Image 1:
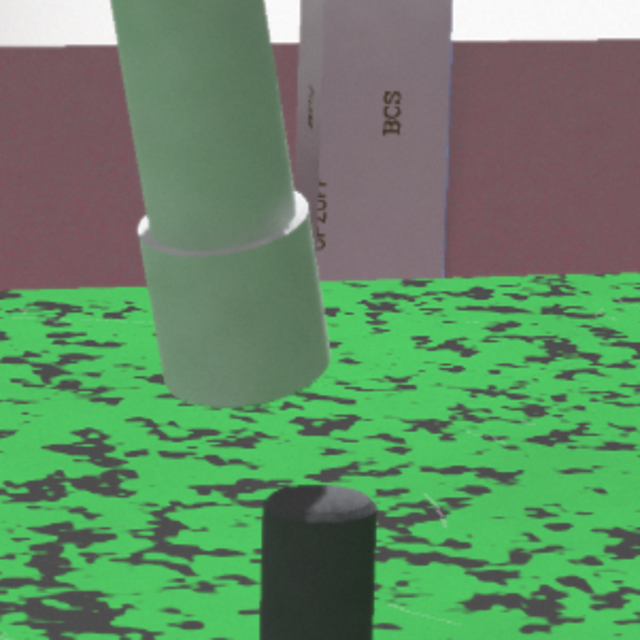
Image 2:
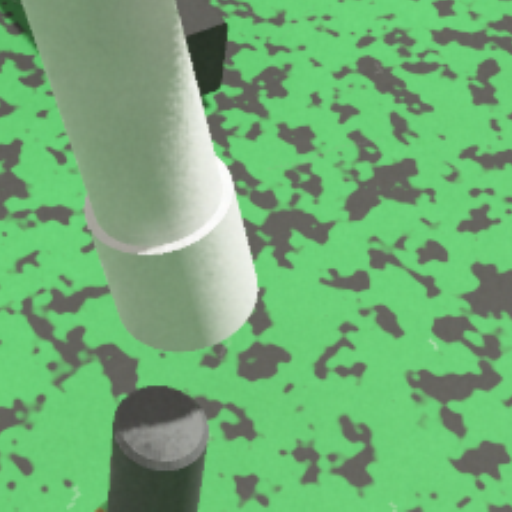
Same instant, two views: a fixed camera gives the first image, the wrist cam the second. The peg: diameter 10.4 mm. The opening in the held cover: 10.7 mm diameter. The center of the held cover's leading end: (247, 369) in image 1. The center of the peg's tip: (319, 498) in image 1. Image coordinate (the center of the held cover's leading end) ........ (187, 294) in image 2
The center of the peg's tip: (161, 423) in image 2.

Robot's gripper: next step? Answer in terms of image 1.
Swing the held cover's top 9° right and 12° away from the camera, pivoting on its lower end. Move the held cover 6.9 mm right and 6.7 mm toward the camera. Then guide it straight on.
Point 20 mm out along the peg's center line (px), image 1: (326, 282)
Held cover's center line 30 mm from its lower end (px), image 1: (198, 68)
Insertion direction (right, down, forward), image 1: [-0.02, 0.98, 0.18]
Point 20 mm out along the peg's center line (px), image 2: (173, 305)
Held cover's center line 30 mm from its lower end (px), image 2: (125, 89)
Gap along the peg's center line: 10.1 mm
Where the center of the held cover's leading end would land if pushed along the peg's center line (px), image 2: (180, 351)
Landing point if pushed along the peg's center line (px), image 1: (245, 475)
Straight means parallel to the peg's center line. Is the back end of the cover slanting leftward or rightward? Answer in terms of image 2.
It slants leftward.
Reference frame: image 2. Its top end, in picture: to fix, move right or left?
right
